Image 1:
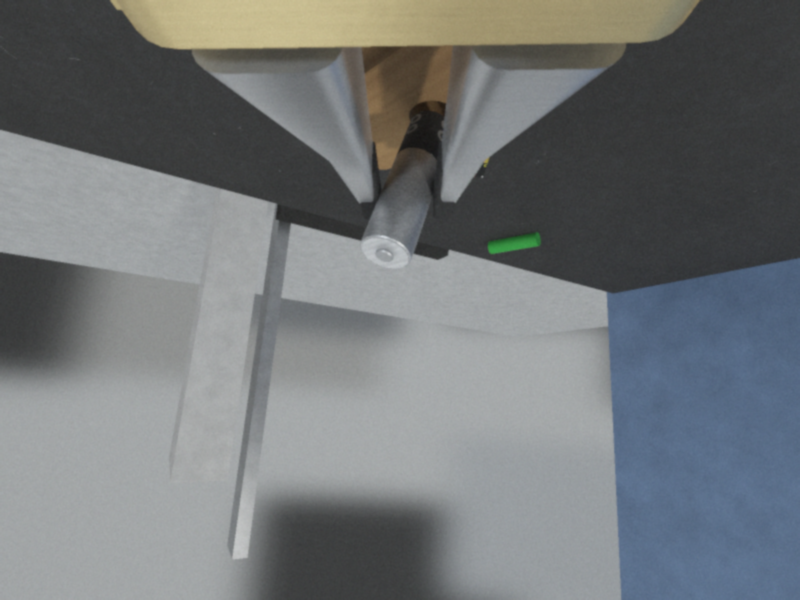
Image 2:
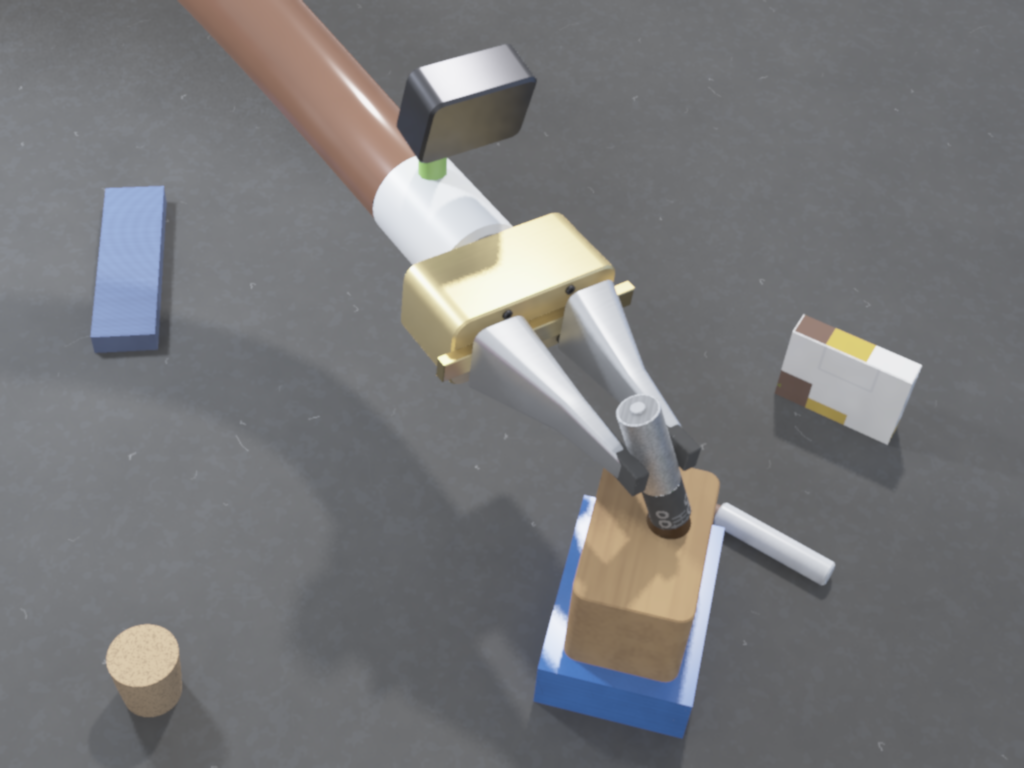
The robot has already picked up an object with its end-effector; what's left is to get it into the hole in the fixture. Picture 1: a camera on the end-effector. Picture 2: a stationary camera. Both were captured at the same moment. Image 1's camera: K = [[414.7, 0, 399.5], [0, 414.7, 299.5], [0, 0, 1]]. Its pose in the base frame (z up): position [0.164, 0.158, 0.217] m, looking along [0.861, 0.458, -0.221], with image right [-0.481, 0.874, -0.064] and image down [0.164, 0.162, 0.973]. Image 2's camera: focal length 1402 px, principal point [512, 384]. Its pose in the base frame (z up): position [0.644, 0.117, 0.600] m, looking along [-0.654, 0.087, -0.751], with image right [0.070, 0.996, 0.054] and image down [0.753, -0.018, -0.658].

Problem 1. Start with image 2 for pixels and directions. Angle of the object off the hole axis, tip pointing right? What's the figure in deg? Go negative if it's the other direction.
20
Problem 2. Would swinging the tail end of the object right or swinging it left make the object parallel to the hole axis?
Right
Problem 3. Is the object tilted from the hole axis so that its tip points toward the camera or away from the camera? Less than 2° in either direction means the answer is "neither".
neither
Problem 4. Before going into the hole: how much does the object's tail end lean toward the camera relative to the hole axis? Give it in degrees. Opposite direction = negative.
-1
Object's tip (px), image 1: [431, 129]
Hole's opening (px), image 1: [432, 116]
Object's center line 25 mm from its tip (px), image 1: [415, 172]
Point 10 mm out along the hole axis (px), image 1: [431, 138]
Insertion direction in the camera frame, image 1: [0.06, -0.97, 0.22]
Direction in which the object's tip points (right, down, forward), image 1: [0.28, -0.84, 0.46]
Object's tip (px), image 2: [670, 513]
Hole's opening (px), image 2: [668, 521]
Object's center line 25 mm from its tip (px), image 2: [658, 475]
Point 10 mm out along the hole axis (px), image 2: [672, 507]
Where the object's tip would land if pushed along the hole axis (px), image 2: [668, 521]
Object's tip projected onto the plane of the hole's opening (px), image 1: [431, 117]
